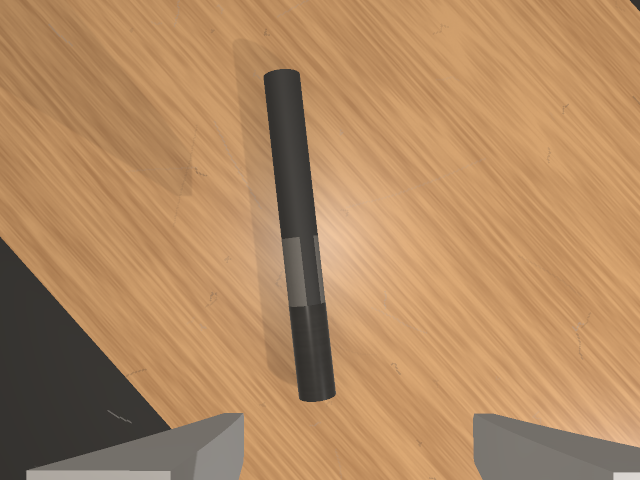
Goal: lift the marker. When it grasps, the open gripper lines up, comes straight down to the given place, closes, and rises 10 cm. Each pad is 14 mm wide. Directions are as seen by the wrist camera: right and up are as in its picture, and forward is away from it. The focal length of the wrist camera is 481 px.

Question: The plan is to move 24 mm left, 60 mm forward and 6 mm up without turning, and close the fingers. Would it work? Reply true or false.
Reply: false

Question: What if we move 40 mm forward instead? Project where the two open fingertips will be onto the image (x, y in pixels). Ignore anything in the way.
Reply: [261, 391] and [438, 392]

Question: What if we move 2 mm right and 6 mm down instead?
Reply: [249, 458] and [479, 459]
